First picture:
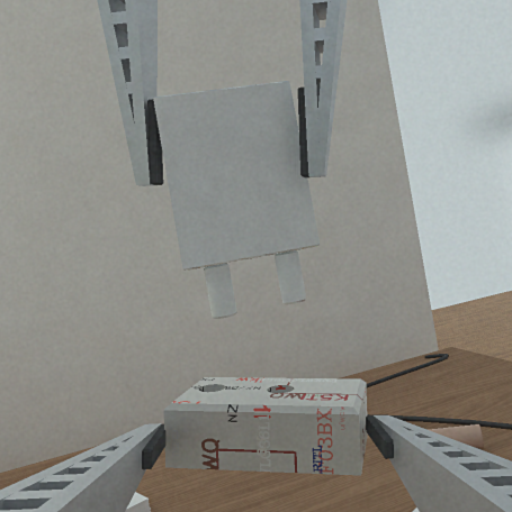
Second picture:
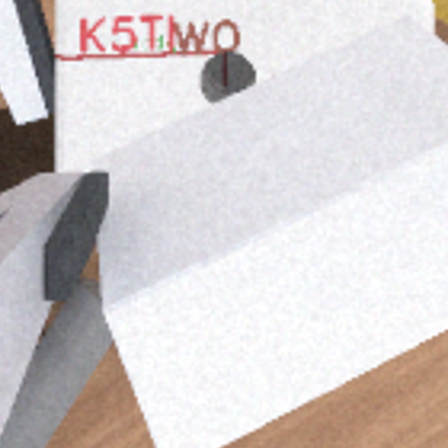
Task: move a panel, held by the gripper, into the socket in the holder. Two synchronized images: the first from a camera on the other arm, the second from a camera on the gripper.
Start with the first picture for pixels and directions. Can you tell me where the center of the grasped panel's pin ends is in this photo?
[260, 309]
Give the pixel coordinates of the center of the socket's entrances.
[246, 388]
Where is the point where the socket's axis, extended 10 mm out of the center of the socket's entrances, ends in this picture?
[244, 352]
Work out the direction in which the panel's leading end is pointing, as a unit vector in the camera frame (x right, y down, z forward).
[0.18, 0.98, -0.06]
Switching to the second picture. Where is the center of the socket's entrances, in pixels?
[302, 77]
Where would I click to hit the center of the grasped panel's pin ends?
[260, 113]
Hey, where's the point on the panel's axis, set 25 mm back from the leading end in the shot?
[289, 167]
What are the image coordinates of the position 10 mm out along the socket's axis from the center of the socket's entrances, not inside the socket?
[302, 91]
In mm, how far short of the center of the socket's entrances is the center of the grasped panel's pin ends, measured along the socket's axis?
22.1 mm
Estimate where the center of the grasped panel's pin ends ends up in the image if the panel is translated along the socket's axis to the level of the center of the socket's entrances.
[265, 79]
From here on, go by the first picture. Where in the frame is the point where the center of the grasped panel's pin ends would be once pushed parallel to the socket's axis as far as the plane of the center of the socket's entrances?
[263, 388]
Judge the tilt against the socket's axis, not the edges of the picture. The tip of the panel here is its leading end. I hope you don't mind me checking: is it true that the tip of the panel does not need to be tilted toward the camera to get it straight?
Yes
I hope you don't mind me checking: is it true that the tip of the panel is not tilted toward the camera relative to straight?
No
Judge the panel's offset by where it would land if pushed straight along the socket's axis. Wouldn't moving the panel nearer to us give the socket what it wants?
No
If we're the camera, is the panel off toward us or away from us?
toward us
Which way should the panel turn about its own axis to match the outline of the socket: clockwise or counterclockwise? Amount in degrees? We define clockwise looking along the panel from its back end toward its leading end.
21° clockwise
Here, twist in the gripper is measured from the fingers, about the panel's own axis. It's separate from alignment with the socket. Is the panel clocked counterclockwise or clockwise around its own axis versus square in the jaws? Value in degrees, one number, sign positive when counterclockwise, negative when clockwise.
21
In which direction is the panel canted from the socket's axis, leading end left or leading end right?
Right
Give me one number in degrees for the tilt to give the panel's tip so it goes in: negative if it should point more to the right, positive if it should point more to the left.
+8°
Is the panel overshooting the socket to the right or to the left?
right
